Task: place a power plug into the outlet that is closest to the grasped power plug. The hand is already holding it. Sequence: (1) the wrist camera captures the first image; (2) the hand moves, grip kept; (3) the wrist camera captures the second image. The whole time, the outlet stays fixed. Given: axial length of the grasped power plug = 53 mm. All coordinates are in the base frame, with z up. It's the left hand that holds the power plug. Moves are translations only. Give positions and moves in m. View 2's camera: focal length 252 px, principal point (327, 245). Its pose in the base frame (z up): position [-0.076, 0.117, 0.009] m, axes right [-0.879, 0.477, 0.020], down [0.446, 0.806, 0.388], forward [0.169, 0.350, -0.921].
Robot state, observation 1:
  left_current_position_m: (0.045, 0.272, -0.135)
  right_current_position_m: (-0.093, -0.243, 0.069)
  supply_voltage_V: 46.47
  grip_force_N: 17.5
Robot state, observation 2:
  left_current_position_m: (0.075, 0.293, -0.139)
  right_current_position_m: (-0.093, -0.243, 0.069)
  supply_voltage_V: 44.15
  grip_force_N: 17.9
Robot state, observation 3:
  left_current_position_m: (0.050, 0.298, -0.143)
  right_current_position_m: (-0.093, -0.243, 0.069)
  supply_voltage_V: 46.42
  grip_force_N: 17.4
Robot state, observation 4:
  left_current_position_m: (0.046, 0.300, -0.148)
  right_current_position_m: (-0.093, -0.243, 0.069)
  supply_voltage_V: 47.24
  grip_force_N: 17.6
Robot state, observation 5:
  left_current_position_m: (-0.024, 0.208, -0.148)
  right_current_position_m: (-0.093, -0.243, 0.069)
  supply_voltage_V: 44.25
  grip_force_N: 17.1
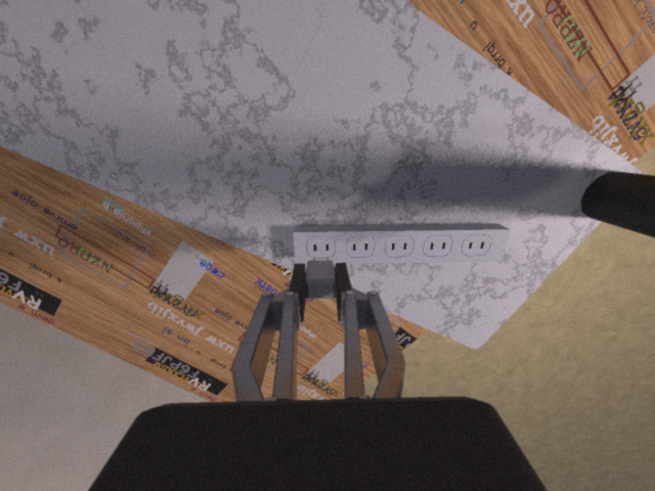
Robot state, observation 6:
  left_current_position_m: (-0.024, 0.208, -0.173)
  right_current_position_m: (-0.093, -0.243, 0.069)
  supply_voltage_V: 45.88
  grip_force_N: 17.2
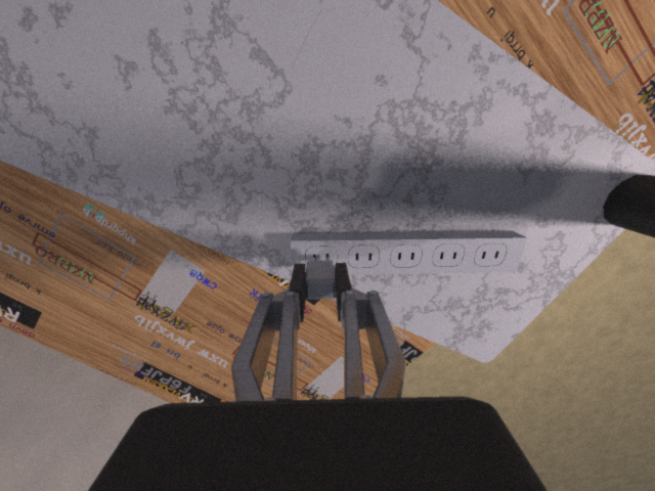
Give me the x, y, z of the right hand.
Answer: (-0.093, -0.243, 0.069)
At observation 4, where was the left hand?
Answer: (0.046, 0.300, -0.148)
